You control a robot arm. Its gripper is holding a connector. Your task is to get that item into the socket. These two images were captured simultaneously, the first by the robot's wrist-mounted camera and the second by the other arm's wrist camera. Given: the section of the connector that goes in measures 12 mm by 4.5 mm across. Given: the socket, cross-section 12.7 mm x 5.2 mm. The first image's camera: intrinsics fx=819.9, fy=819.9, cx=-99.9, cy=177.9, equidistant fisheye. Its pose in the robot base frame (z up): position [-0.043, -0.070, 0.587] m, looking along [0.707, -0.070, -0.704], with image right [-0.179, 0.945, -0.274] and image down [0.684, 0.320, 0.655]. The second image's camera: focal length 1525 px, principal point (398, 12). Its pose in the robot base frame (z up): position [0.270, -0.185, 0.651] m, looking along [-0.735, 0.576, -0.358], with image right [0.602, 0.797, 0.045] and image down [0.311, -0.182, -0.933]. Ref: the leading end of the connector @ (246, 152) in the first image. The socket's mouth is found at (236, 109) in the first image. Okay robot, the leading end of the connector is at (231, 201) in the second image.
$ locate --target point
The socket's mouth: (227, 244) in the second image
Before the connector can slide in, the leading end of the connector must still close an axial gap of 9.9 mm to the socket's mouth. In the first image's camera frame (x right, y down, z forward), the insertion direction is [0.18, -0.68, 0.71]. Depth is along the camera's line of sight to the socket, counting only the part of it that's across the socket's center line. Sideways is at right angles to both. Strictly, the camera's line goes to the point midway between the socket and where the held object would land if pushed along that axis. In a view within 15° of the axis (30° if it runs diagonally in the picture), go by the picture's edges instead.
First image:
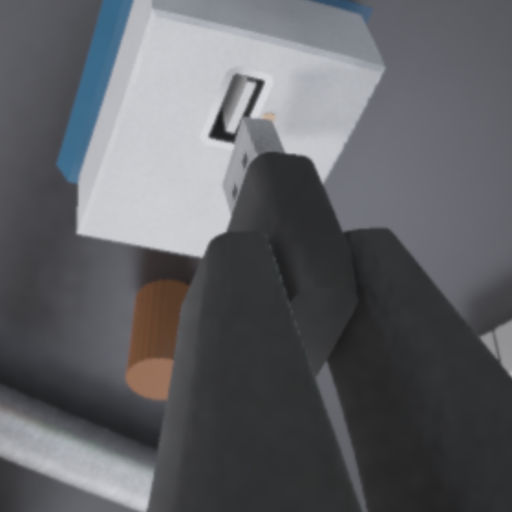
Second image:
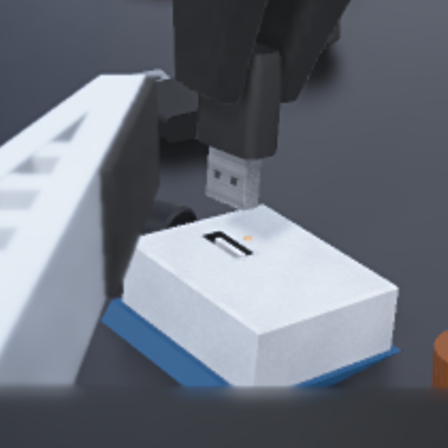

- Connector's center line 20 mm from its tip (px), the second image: (238, 110)

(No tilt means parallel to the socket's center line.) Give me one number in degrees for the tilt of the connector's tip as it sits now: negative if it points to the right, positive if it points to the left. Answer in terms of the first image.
+5°

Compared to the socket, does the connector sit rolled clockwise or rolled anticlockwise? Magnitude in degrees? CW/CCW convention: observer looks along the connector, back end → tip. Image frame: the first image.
Anticlockwise, 5°
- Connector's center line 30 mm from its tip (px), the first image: (297, 312)
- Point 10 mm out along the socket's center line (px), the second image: (231, 201)
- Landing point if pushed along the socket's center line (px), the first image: (237, 108)
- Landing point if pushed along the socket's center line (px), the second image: (227, 244)
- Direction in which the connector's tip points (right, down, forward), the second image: [-0.09, 0.98, 0.20]

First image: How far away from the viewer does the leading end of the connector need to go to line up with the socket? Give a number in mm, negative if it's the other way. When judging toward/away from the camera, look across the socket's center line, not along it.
0
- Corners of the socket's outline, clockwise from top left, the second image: (200, 235), (219, 230), (255, 253), (236, 259)

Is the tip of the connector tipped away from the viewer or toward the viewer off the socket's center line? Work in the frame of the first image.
Away

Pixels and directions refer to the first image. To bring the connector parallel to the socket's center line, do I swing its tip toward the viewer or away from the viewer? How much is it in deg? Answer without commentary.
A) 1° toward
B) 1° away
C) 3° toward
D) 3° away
C
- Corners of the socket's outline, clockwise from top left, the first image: (234, 72), (266, 80), (237, 144), (206, 138)
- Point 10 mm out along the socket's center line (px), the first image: (245, 153)
